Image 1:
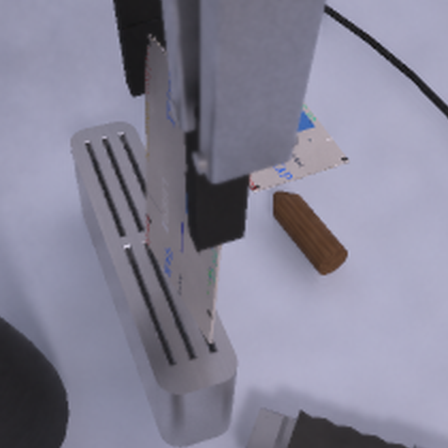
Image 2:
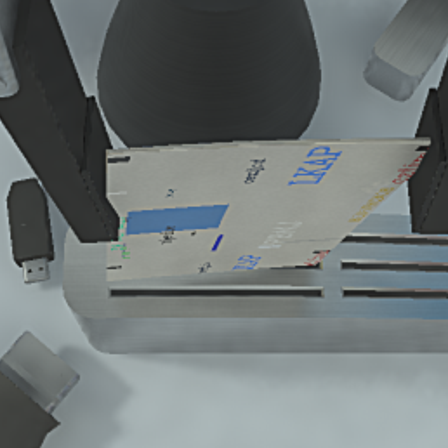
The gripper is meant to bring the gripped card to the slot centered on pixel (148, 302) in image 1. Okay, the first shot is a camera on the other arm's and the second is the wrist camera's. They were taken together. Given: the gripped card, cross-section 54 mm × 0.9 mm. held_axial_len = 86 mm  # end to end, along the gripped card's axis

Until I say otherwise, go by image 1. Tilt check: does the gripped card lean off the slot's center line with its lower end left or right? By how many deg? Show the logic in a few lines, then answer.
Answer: Lower end at [177, 290]
50 mm back along its center line: [181, 181]
If it were straight, that would be at [175, 194]
The difference has a component of 7.1 px right
At about 3.26 px/mm, that's 7.1 / 3.26 = 2.2 mm
Its rear end leans asin(2.2 / 50) = 3° that way, so its lower end points left
=> left, 3 deg

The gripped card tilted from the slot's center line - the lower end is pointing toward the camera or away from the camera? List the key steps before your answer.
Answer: If it were straight, the gripped card would be seen about 36° from end-on
It's seen about 42° from end-on
Its rear end leans 42 - 36 = 6° away from the camera, so its lower end points toward the camera
=> toward

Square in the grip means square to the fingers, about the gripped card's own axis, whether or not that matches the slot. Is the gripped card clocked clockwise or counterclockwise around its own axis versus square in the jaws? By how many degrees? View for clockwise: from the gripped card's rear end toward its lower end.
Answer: counterclockwise, 5 deg

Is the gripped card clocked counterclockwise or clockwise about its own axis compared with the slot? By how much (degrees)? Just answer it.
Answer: counterclockwise, 6 deg

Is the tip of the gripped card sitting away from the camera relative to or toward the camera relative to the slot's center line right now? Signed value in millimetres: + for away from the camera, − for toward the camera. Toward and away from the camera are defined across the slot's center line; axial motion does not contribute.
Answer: +2.1
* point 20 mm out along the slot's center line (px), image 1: [145, 268]
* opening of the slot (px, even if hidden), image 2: [216, 235]
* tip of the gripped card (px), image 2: [213, 270]
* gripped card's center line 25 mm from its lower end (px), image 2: [227, 244]
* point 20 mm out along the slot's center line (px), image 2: [218, 207]
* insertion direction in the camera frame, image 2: [-0.10, 0.14, 0.99]
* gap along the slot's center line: 3.8 mm
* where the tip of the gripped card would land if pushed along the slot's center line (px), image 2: [212, 275]
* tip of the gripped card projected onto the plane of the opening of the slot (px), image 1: [177, 296]
